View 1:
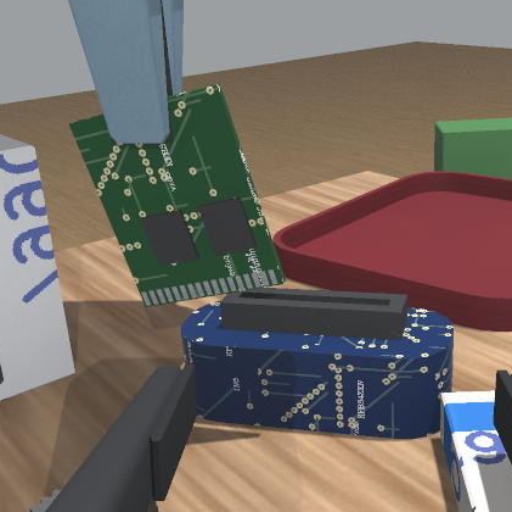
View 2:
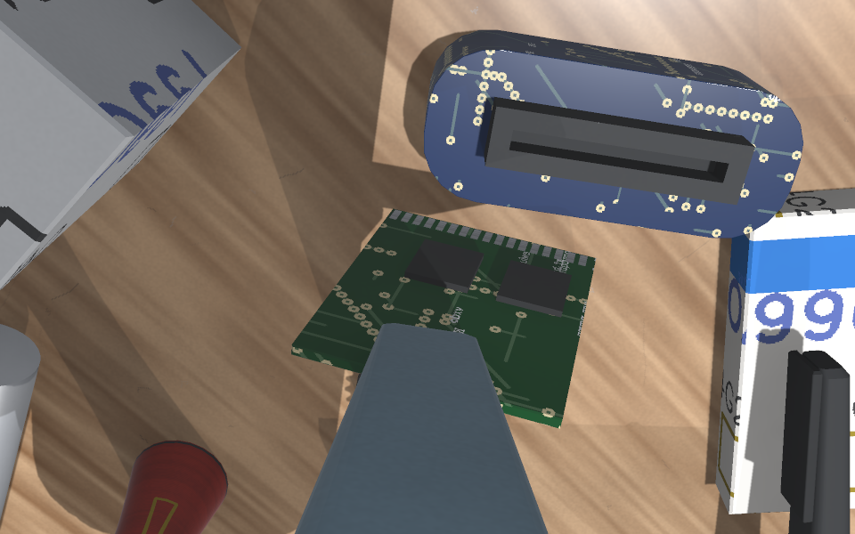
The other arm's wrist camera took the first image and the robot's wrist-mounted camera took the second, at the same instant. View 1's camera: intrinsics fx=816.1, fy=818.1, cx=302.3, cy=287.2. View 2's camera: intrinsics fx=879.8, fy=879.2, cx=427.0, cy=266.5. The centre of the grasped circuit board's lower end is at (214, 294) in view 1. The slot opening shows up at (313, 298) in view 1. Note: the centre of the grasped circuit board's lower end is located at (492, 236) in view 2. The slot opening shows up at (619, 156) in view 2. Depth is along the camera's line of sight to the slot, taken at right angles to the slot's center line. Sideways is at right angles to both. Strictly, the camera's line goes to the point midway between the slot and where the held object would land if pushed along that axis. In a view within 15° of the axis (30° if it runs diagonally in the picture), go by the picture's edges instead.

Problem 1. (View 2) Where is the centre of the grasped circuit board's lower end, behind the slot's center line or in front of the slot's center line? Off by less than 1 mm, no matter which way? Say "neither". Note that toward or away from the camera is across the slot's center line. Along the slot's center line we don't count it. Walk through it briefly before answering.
View 2: leading end at (492, 236), slot at (619, 156)
View 1: leading end at (214, 294), slot at (313, 298)
Let g be the gap along the axis, d the offset away from view 2's camera, and s the offset to the right in view 2
s ≈ -24.1 mm
In view 2 it looks 0.6 mm out along the axis: 0.34 g + 0.91 d + 0.22 s = 0.6
In view 1 it looks 2.0 mm out along the axis: 0.92 g - 0.39 d + 0.1 s = 2.0
Solving: g = 6.5 mm, d = 4.1 mm
=> behind
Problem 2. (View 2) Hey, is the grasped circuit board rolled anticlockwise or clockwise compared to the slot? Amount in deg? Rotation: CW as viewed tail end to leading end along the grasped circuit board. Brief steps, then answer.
Across its leading end, its midline runs from (392, 212) to (595, 261)
Matched to the slot, that would run from (392, 212) to (595, 261)
So it's rolled about 0°
=> 0°
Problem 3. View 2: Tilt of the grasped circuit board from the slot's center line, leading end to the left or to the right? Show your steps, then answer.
Leading end at (492, 236)
20 mm back along its center line: (466, 292)
If it were straight, that would be at (498, 287)
The difference has a component of 31.9 px to the left
At about 6.74 px/mm, that's 31.9 / 6.74 = 4.7 mm
Its tail end leans asin(4.7 / 20) = 14° that way, so its leading end points to the right
=> right
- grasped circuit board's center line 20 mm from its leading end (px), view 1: (183, 214)
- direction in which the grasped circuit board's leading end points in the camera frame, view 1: [0.29, 0.87, 0.40]
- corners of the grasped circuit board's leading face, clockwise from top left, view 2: (393, 208), (596, 257), (594, 265), (392, 216)
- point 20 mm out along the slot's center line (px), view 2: (642, 196)
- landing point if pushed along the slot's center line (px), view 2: (490, 222)
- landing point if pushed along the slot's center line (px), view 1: (216, 320)
